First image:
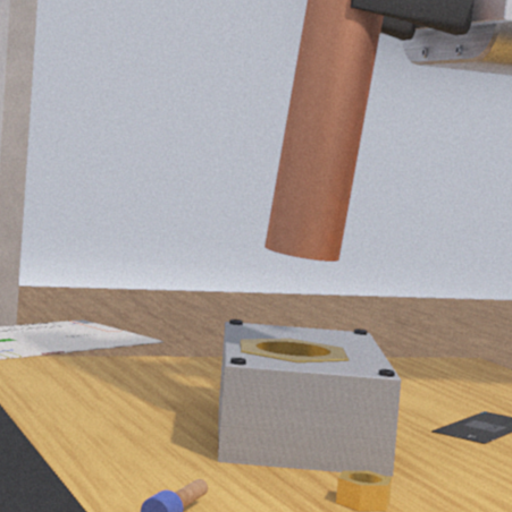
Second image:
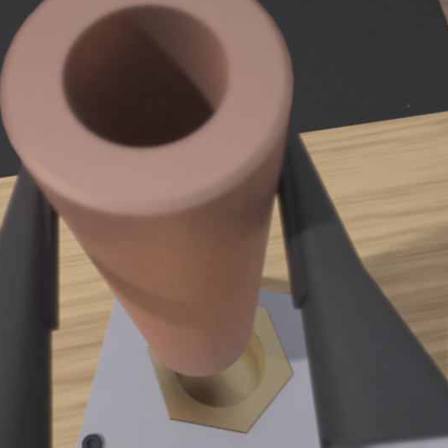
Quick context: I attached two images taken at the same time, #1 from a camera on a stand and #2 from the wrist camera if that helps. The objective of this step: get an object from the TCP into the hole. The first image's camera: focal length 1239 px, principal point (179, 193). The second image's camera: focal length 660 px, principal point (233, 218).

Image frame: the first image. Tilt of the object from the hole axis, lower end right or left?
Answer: Left
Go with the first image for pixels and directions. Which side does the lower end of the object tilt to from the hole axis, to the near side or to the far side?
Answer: Far side
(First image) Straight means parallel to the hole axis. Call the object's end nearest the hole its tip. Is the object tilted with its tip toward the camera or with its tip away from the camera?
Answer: It's tilted 2° with its tip away from the camera.
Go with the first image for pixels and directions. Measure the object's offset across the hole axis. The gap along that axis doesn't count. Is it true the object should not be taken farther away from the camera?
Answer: No
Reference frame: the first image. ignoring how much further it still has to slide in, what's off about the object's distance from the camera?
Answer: it's too close
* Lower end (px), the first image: (301, 253)
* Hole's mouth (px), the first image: (293, 348)
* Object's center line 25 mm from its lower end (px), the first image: (311, 198)
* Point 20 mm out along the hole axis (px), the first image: (296, 305)
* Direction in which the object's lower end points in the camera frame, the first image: [-0.16, 0.98, 0.10]
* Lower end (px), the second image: (199, 321)
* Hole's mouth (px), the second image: (220, 360)
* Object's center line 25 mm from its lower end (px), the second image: (195, 303)
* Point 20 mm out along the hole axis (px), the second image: (222, 346)
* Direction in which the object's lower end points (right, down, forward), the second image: [0.00, 0.35, 0.94]
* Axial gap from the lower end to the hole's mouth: 44.7 mm
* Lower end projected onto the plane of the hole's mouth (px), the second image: (198, 355)
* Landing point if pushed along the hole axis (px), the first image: (293, 352)
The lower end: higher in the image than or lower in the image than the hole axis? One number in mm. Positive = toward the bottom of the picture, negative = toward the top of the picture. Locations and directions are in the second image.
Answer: -1.7
